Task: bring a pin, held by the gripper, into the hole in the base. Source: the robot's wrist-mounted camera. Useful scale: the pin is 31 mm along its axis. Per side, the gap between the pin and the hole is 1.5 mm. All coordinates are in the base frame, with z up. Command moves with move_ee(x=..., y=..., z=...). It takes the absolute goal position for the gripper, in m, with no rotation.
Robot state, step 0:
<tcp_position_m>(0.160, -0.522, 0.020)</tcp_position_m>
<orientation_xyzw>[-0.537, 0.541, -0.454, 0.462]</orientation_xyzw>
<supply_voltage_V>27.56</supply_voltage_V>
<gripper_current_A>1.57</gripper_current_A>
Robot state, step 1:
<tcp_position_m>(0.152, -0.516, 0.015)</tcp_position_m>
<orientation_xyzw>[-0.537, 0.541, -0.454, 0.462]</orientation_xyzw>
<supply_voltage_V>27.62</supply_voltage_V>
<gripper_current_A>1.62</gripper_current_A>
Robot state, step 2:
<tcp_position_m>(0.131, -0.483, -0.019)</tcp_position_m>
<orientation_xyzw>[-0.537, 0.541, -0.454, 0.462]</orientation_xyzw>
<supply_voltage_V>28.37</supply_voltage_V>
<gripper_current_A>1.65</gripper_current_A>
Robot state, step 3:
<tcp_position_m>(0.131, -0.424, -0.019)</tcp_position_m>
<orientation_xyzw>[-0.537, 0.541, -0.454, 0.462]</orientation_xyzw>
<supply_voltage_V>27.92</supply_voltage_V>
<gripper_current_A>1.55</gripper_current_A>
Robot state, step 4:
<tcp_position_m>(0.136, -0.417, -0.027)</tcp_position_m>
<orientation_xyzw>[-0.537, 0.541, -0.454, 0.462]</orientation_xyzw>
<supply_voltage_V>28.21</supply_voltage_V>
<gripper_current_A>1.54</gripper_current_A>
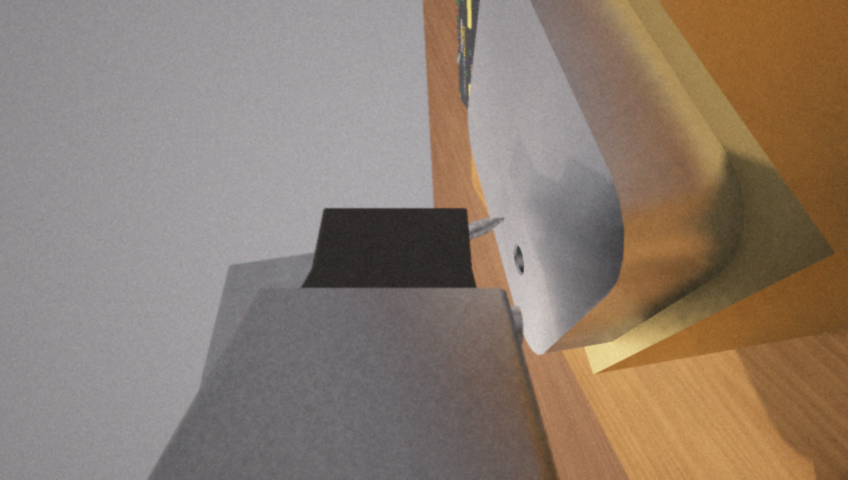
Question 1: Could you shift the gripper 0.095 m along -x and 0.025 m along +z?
move_ee(x=0.041, y=-0.417, z=-0.002)

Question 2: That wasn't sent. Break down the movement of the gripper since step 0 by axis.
(-0.024, 0.105, -0.047)
